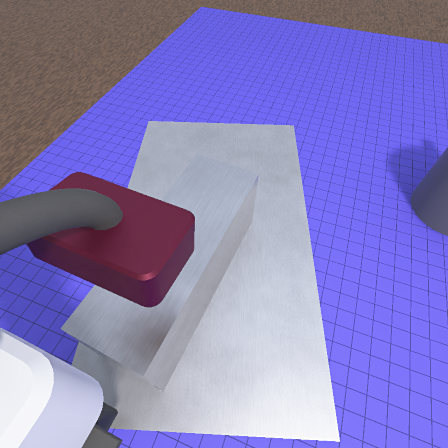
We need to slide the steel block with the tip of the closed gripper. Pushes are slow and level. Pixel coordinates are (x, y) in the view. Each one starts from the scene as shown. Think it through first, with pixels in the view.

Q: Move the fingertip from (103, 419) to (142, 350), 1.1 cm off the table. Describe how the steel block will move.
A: Center of mass: (182, 260)
Looking along the push, its line passes 0.1 cm right of the center of mass.
That leaves almost no lever to turn it.
Answer: It slides along with almost no turn.

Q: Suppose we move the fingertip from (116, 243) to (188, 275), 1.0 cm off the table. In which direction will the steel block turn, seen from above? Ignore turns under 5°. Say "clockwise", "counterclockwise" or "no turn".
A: Center of mass: (182, 260)
Looking along the push, its line passes 0.1 cm right of the center of mass.
That leaves almost no lever to turn it.
Answer: no turn
